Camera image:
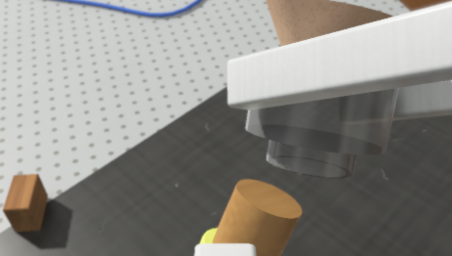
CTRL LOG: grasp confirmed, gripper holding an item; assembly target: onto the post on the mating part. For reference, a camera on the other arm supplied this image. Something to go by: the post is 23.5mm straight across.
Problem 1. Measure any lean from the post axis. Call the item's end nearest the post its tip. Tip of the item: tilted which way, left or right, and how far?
15° to the right

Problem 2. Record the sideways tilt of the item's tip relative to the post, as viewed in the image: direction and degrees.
Right, 15°

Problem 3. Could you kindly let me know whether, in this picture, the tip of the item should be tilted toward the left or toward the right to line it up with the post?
The tip should be tilted toward the left.

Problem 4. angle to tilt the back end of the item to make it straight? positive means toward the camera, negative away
+5°

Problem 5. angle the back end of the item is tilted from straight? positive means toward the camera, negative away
-5°

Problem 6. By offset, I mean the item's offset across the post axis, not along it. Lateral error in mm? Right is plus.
7 mm
